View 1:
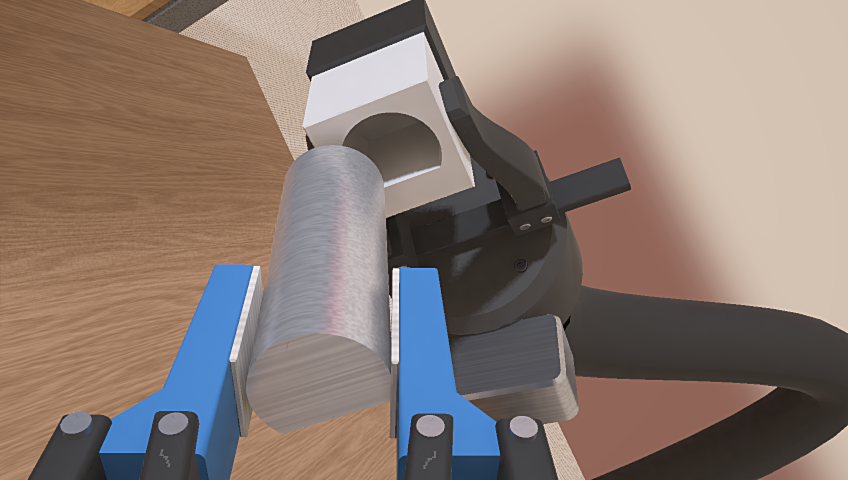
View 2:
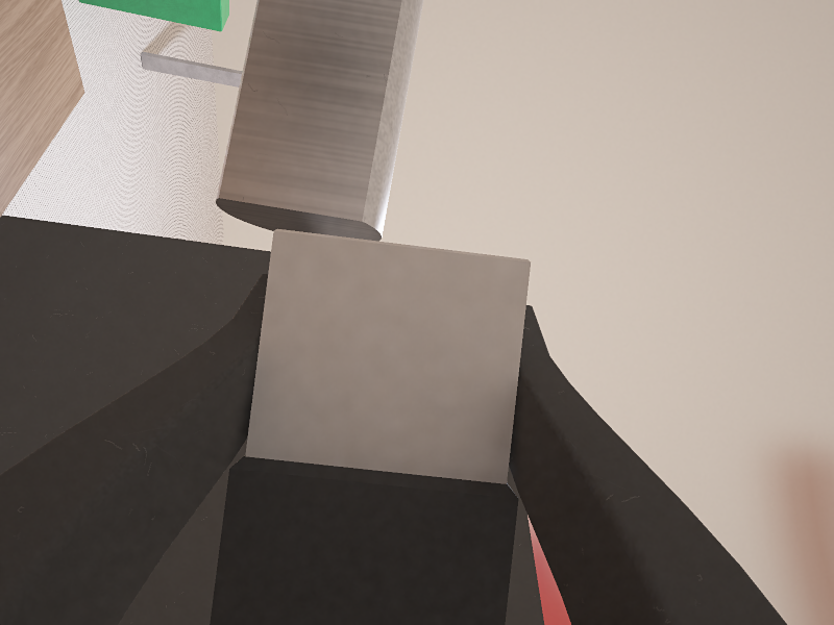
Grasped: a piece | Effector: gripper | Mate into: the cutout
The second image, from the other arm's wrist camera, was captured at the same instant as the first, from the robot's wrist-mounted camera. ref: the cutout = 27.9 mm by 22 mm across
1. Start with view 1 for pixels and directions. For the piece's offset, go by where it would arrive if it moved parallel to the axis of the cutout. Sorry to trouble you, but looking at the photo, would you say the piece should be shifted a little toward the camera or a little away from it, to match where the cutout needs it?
toward

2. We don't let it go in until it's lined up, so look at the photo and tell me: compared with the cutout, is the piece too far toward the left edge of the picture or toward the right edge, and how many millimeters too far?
Toward the left edge, 15.2 mm

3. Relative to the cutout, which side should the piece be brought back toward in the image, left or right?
Right

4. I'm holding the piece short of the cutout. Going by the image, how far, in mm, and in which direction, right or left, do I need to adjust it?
15.2 mm, right

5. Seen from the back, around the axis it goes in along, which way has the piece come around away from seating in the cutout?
Clockwise

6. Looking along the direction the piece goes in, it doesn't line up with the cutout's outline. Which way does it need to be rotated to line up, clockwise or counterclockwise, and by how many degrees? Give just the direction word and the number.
counterclockwise 3

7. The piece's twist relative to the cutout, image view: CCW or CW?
CW

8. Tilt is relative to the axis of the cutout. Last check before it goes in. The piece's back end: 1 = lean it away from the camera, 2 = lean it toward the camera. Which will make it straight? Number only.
1

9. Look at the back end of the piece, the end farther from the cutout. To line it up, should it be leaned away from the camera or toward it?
Away
